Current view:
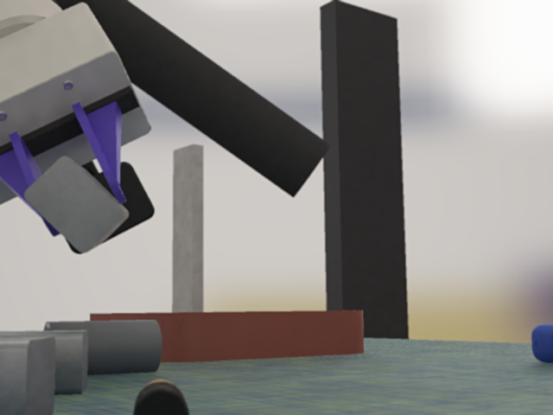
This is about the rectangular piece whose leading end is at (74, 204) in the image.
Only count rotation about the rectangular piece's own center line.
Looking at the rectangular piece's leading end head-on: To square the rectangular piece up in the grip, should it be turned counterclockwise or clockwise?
clockwise

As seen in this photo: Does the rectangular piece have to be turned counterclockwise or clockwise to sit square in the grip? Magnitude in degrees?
clockwise, 18 degrees
